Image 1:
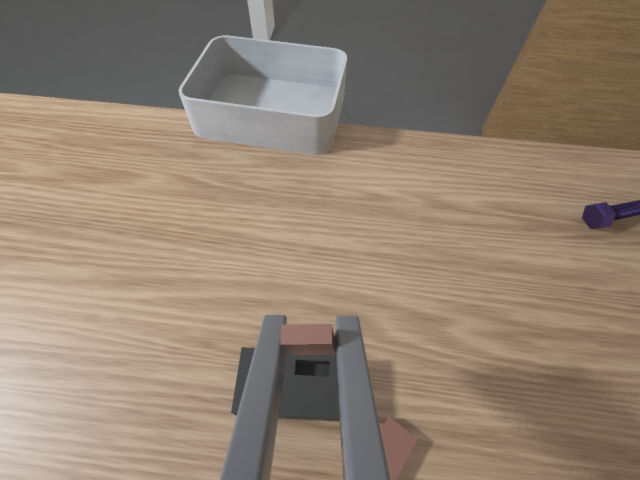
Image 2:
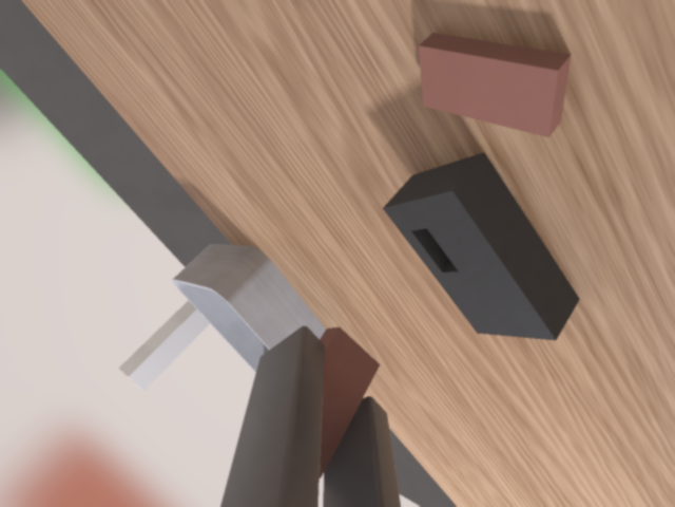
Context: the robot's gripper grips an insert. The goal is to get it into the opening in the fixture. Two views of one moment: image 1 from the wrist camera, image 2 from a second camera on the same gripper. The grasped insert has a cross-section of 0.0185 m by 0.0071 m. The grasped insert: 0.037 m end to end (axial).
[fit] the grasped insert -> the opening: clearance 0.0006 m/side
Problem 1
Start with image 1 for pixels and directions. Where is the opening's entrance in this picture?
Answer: (312, 368)
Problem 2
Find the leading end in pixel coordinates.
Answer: (315, 346)
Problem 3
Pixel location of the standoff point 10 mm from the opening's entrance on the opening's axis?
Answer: (312, 364)
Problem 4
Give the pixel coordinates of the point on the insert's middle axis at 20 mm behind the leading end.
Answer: (310, 340)
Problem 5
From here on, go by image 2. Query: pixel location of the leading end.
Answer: (353, 346)
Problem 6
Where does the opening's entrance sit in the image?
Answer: (434, 251)
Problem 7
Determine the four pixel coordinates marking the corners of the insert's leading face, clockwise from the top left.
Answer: (326, 328), (339, 326), (380, 364), (366, 365)
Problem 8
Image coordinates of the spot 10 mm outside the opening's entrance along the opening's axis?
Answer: (418, 271)
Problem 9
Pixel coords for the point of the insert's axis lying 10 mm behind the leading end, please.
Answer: (337, 374)
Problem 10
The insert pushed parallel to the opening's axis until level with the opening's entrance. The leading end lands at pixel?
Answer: (432, 247)
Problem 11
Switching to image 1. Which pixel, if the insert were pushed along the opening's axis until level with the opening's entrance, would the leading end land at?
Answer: (315, 368)
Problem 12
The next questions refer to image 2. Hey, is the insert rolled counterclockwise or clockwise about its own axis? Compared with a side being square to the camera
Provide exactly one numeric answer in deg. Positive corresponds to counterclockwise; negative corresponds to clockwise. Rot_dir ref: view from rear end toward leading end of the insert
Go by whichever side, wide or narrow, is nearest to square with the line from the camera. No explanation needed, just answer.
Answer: -29
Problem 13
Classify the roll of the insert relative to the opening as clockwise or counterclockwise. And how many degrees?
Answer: 2 degrees counterclockwise
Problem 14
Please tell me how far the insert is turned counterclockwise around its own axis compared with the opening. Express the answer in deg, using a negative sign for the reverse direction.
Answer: +2
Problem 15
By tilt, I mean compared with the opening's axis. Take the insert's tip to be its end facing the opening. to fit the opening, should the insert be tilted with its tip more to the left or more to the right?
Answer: right
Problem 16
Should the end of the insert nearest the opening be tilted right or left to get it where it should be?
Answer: right
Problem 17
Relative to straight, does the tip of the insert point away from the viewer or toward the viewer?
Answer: away
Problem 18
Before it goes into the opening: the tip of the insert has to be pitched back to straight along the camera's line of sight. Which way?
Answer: Toward the lens
